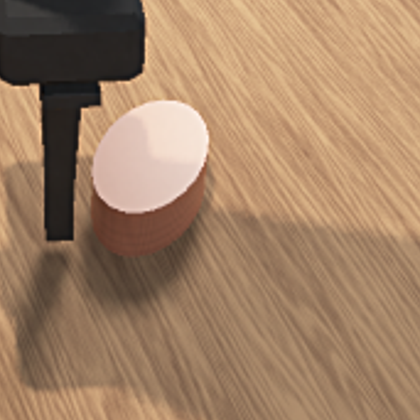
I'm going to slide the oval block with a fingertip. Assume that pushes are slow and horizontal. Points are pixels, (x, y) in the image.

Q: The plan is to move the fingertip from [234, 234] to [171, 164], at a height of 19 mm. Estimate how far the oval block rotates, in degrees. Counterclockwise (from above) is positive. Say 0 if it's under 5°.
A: 13
